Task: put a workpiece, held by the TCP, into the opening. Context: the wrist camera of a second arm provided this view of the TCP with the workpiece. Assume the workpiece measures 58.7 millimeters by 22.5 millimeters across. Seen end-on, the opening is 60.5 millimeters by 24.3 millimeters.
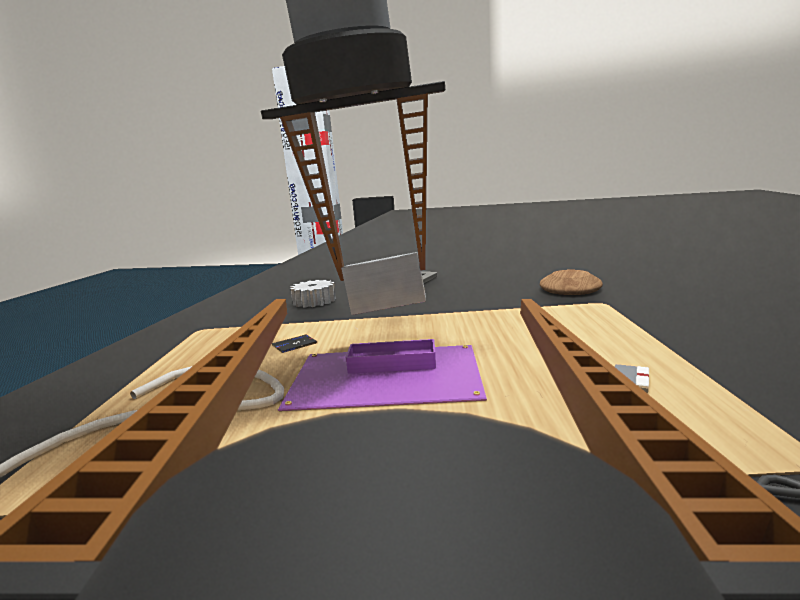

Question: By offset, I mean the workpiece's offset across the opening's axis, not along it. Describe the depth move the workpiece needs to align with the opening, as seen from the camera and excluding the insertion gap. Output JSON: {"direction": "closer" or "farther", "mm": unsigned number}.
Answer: {"direction": "closer", "mm": 41}

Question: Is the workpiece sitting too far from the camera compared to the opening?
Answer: Yes

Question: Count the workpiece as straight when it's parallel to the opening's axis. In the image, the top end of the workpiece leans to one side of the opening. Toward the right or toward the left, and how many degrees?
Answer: Toward the left, 6.3°

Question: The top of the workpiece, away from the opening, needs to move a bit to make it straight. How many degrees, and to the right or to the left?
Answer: 6.3° to the right

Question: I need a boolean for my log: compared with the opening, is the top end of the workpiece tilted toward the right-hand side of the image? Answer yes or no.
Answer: no

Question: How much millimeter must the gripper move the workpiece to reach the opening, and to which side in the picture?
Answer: 2 mm to the left

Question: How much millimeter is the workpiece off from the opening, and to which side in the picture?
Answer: 2 mm to the right

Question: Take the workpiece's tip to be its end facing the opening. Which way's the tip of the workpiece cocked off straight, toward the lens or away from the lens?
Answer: Toward

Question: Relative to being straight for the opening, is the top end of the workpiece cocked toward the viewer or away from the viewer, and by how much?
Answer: Away from the viewer, 8.5°

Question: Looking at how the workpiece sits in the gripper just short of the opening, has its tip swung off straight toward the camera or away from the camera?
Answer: Its tip has swung 8.5° toward the camera.
